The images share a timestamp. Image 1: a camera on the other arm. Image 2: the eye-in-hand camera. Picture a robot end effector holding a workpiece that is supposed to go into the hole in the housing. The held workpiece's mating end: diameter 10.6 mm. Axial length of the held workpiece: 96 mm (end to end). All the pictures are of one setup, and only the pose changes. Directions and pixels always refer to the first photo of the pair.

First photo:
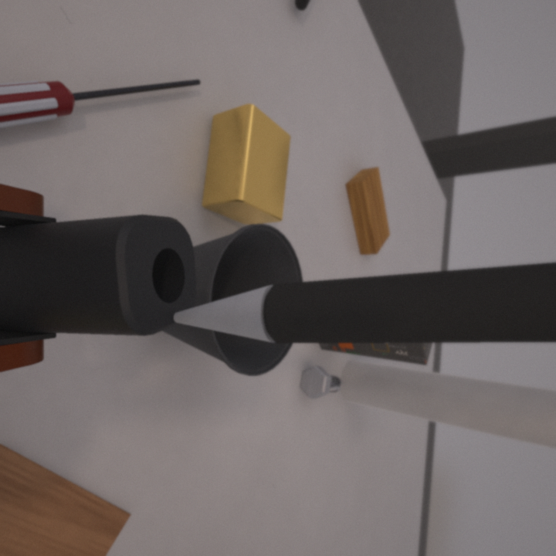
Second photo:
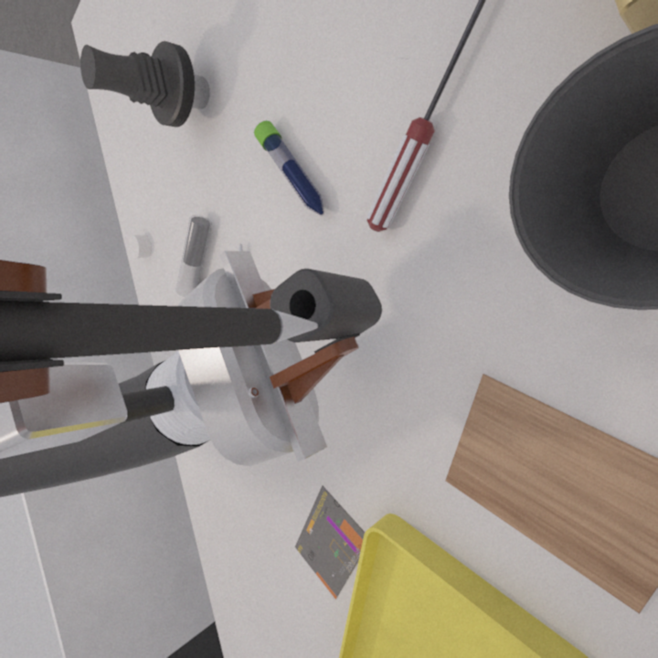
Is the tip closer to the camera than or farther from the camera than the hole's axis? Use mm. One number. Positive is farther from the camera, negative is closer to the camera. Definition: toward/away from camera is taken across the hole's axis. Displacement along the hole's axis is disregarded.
2.4
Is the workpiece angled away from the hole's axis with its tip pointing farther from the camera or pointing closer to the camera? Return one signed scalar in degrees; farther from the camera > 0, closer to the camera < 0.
6
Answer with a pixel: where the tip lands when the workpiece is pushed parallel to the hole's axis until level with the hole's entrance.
(175, 317)
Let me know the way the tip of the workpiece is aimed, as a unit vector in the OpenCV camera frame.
[-0.91, 0.08, 0.41]

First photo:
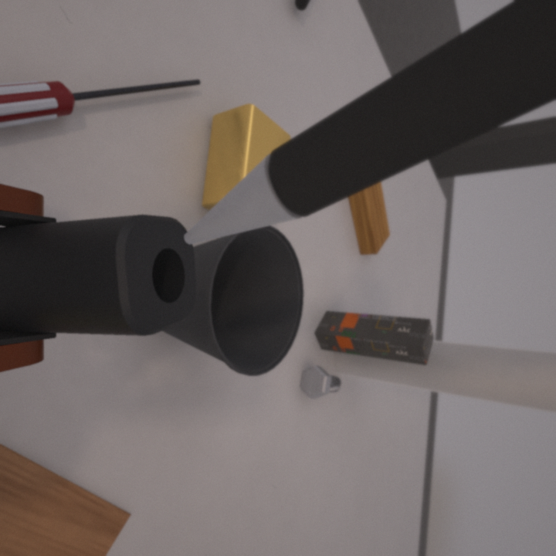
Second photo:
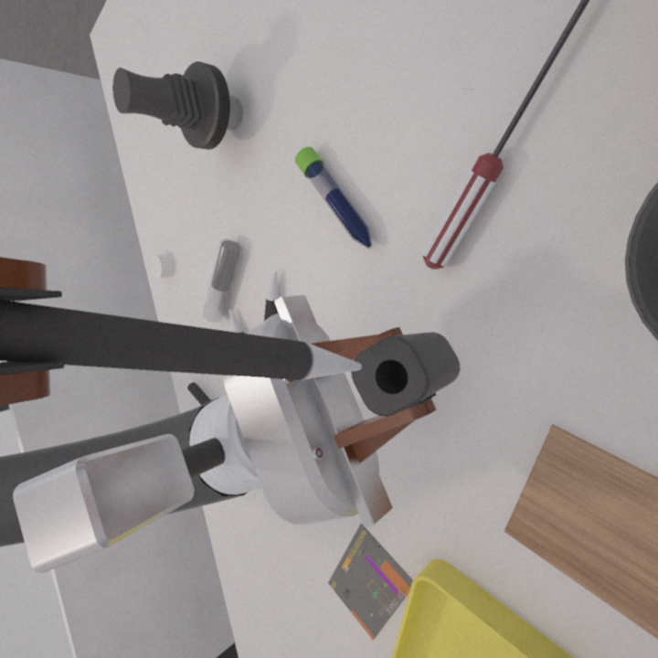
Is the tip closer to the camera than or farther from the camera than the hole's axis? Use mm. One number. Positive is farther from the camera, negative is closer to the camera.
-4.9
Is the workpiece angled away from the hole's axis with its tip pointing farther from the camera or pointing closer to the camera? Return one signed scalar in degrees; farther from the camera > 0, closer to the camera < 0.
14
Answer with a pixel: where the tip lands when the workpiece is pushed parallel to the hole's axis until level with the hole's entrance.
(152, 241)
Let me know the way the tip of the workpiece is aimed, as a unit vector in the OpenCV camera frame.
[-0.79, 0.30, 0.53]

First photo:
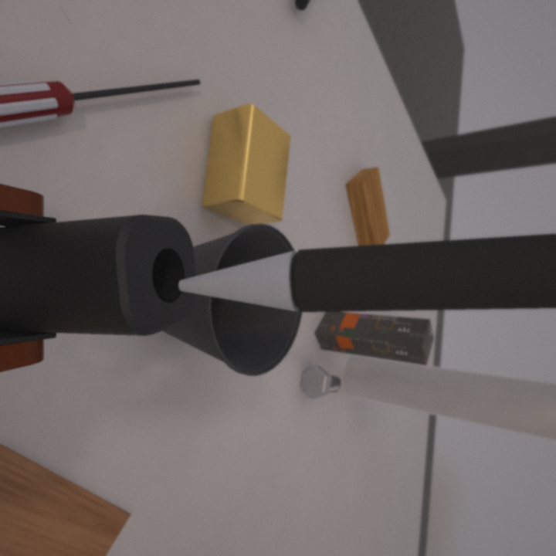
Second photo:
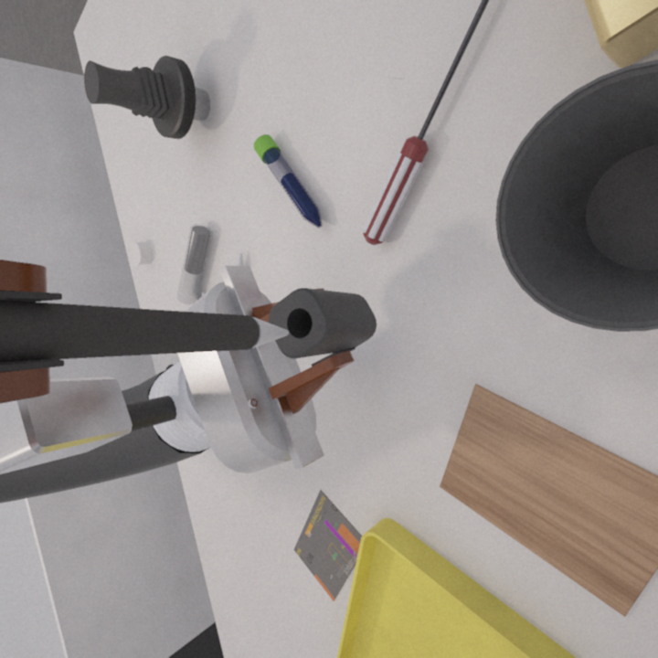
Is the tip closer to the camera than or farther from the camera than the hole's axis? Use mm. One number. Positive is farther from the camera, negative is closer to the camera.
-3.6
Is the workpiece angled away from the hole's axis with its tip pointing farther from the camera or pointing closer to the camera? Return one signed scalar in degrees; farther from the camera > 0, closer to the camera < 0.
-2
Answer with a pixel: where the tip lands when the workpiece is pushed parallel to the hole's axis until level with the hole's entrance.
(158, 285)
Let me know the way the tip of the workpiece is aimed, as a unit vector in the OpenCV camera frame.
[-0.96, 0.04, 0.27]
